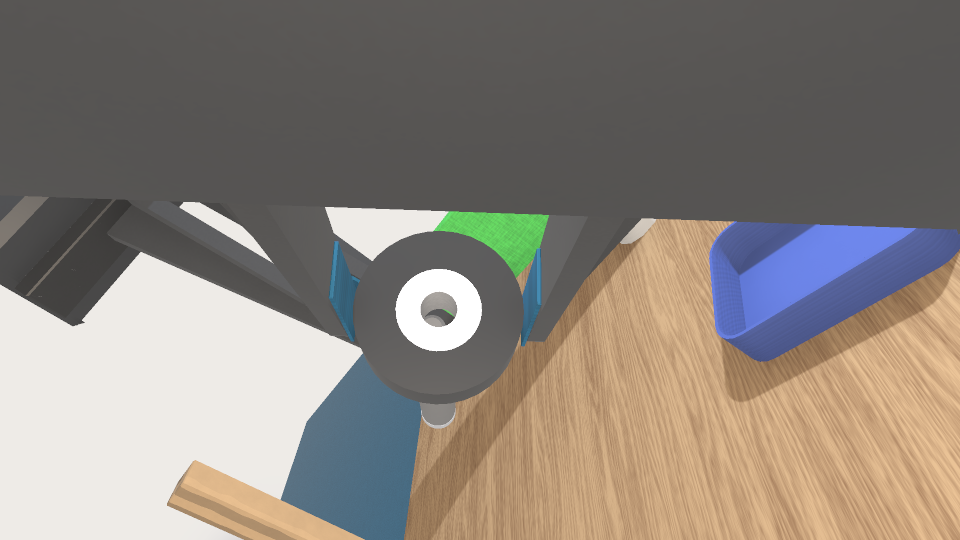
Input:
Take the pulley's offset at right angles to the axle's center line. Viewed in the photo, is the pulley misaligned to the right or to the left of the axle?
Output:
Right

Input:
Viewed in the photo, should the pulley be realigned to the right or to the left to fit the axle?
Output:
Left
